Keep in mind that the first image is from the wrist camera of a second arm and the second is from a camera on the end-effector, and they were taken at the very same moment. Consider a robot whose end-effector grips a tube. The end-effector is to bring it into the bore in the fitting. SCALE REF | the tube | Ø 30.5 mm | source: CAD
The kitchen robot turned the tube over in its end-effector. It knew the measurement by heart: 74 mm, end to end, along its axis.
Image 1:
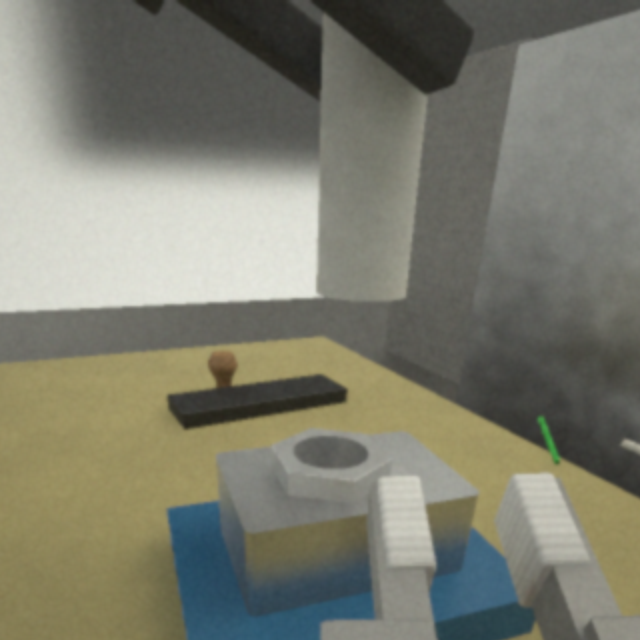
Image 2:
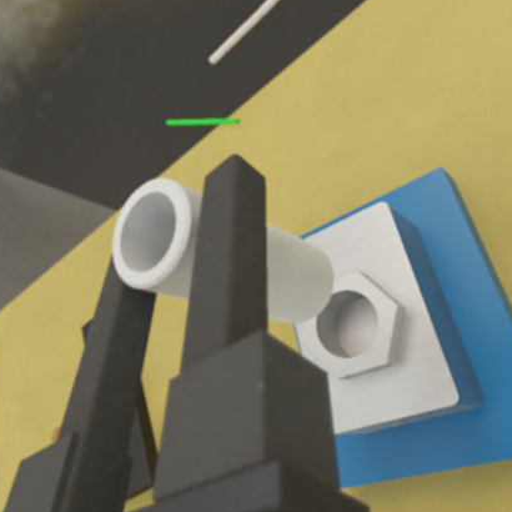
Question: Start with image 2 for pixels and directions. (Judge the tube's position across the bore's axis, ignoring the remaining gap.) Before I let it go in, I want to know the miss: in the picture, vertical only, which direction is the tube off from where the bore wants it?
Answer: Up
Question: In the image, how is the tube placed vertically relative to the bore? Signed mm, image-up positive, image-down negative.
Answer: +10 mm
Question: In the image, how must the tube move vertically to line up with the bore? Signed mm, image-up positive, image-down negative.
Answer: -10 mm
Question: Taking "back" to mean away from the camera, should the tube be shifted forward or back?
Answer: back
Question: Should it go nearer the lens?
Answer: No
